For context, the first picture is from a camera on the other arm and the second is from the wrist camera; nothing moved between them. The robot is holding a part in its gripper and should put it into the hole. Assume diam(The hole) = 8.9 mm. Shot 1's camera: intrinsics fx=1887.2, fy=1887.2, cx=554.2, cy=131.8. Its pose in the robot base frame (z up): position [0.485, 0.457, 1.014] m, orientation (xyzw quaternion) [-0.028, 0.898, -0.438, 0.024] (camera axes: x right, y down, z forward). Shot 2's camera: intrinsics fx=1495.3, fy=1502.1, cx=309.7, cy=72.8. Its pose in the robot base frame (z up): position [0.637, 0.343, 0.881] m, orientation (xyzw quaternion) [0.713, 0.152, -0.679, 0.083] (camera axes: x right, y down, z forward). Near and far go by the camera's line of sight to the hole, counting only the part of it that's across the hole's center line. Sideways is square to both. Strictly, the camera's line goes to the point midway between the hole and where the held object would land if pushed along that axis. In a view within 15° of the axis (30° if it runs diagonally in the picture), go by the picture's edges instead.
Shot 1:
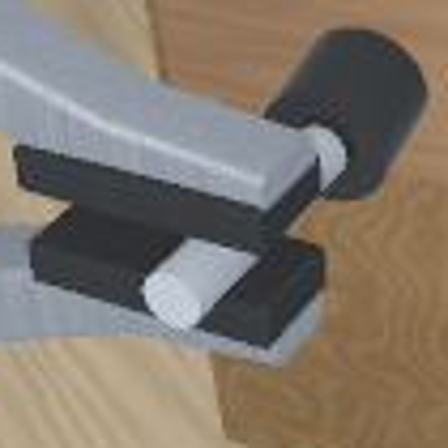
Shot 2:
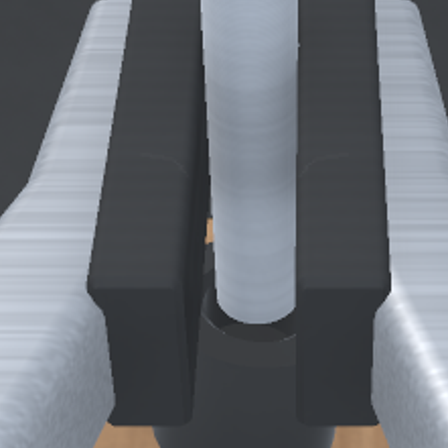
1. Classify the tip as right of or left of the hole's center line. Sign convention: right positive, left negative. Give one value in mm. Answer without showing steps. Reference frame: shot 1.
0.0
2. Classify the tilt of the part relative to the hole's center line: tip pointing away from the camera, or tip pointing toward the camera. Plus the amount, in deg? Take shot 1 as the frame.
2° away
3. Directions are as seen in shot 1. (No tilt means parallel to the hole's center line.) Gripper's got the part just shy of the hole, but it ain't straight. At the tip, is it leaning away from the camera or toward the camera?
Away
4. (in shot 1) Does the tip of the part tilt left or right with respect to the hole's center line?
Right
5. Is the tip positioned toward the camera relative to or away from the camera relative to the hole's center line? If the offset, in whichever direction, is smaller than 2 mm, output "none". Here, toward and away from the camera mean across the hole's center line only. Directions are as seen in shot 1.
none
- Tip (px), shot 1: (320, 151)
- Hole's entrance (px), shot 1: (323, 148)
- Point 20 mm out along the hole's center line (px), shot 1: (252, 256)
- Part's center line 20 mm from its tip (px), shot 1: (231, 240)
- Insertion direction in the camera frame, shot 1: [0.30, -0.59, 0.75]
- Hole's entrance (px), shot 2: (258, 298)
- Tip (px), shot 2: (258, 292)
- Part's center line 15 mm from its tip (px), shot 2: (254, 154)
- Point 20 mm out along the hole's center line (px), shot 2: (282, 95)
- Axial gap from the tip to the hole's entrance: 0.7 mm
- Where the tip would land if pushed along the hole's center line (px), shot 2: (257, 298)
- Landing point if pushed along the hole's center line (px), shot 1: (323, 147)
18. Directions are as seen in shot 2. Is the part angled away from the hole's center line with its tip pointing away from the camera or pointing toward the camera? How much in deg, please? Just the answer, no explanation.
6° away
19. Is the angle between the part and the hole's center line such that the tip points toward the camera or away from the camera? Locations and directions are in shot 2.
Away
